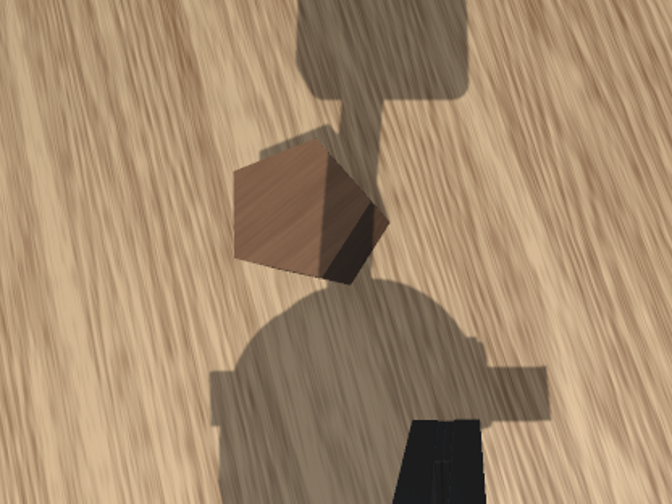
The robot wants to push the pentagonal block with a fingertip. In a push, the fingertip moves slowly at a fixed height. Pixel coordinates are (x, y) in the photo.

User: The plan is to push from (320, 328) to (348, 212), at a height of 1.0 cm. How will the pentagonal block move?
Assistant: It slides, and turns counterclockwise by about 25° (seen from above).
